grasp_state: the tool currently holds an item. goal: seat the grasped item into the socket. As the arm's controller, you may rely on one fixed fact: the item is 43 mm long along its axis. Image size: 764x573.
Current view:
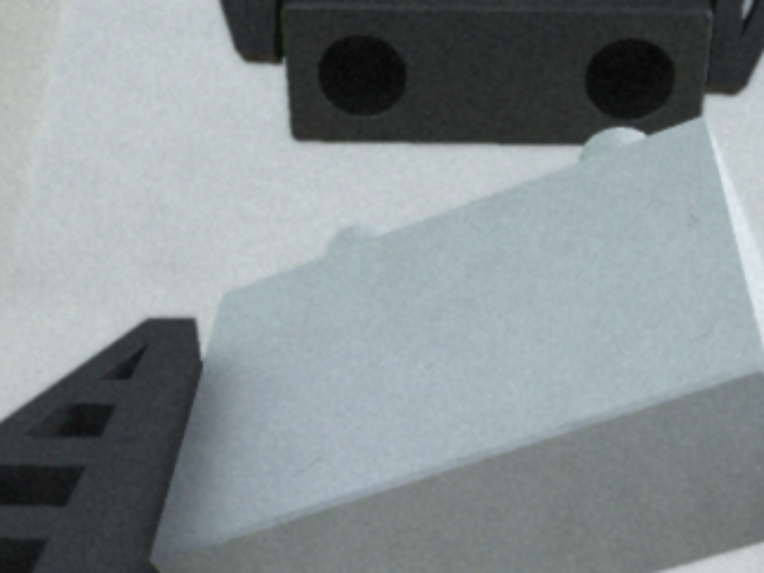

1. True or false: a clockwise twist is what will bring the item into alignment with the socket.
True
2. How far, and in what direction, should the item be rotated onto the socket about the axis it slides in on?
24.2 degrees clockwise
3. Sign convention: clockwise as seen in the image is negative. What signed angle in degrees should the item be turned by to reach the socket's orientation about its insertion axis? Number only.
-24.2
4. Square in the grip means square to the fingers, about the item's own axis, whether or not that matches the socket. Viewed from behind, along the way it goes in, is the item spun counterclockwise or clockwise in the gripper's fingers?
counterclockwise
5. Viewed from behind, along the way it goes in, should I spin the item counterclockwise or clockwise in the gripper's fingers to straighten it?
clockwise
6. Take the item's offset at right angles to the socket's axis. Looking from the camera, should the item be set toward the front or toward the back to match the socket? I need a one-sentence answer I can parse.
It should be set toward the front.
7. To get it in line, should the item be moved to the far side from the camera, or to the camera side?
To the camera side, 8.0 mm.
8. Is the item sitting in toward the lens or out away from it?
out
